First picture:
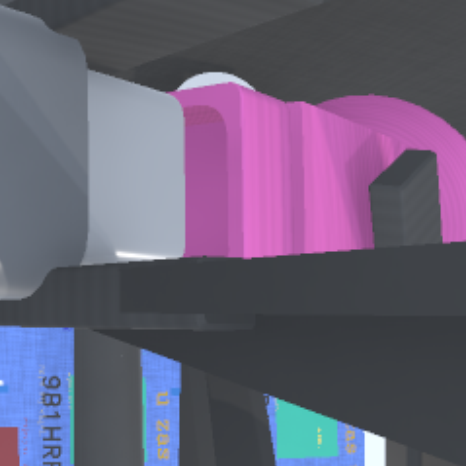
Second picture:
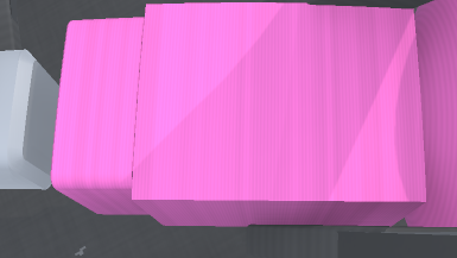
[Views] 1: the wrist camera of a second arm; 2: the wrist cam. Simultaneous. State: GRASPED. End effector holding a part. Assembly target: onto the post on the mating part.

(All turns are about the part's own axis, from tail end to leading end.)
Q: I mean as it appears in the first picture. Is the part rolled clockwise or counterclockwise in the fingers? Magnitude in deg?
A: counterclockwise, 9°
